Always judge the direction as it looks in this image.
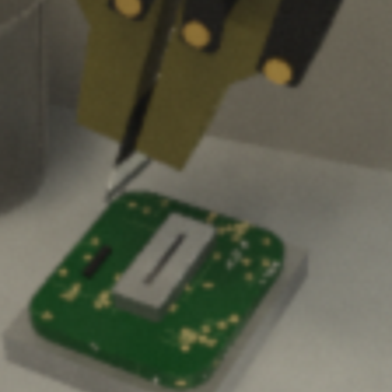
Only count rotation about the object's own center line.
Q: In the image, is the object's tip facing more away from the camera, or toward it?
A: Away

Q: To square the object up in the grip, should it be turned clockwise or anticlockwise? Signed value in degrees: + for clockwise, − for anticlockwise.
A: -12

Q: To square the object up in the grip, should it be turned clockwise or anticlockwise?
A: Anticlockwise
